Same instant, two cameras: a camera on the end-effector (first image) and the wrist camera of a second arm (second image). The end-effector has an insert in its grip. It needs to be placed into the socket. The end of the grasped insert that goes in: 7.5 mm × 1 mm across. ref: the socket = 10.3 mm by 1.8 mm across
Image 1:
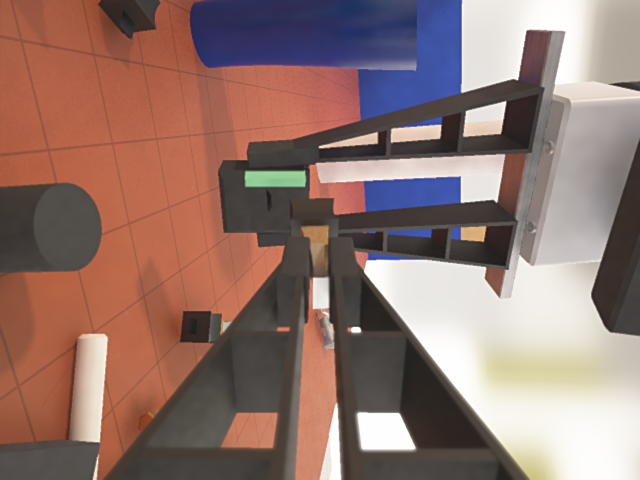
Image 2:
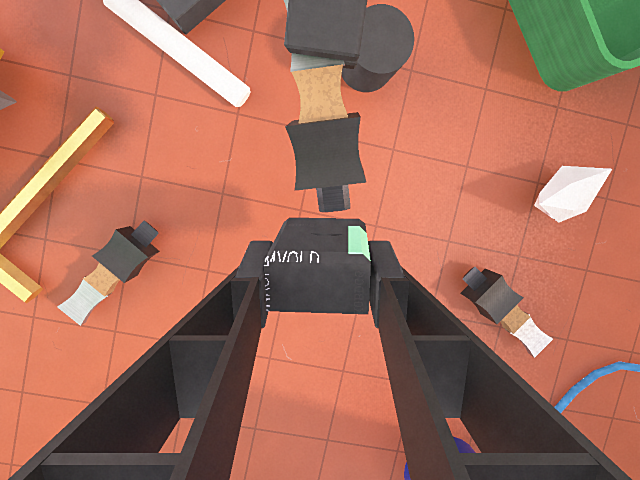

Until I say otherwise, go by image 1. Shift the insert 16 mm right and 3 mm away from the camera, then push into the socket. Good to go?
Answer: No. That move goes the wrong way. Tilt the insert's tail end 7 degrees toward the camera, pivoting on its tip. Move the insert 16 mm left and 3 mm away from the camera. Then guide it straight in.
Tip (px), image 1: (310, 206)
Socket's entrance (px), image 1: (269, 201)
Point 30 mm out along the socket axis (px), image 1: (264, 236)
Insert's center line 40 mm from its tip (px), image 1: (319, 276)
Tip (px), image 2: (334, 211)
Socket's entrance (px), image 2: (327, 234)
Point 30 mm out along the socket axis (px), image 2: (327, 123)
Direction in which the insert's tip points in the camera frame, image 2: [0.13, 0.93, 0.34]
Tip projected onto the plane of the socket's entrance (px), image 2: (334, 254)
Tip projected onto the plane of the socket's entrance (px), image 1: (309, 195)
